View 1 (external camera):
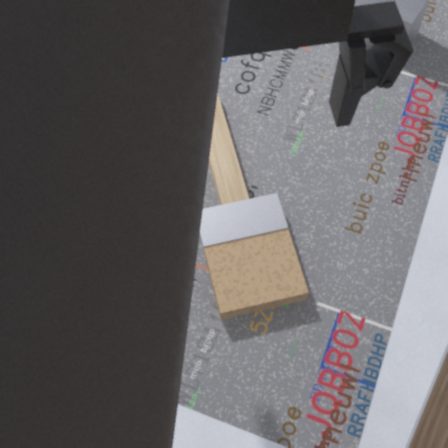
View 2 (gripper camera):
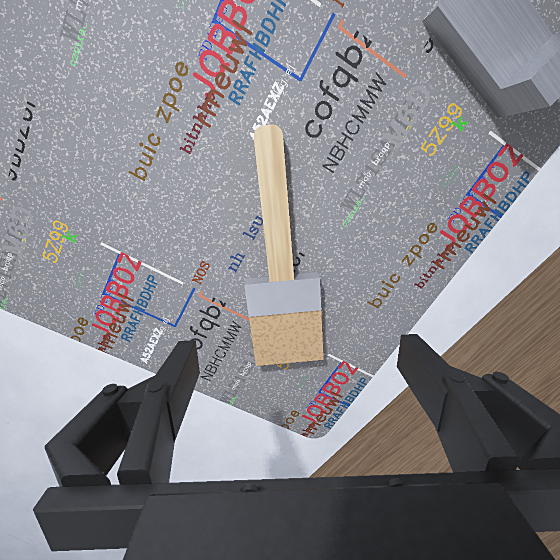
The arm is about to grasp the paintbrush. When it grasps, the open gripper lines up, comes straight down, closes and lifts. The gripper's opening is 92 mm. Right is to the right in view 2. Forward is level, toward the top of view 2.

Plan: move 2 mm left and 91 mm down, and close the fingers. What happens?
It's held firmly, and lifts cleanly.

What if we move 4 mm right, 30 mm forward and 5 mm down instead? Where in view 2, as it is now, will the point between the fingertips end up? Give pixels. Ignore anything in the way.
(307, 289)

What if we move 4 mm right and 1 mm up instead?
(308, 355)

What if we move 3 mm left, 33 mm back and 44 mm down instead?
(286, 357)

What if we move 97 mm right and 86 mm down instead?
(421, 284)

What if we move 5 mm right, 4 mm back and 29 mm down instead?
(304, 329)

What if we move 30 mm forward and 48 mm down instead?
(293, 260)

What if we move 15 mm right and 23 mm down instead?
(324, 328)

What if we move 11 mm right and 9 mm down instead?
(319, 342)
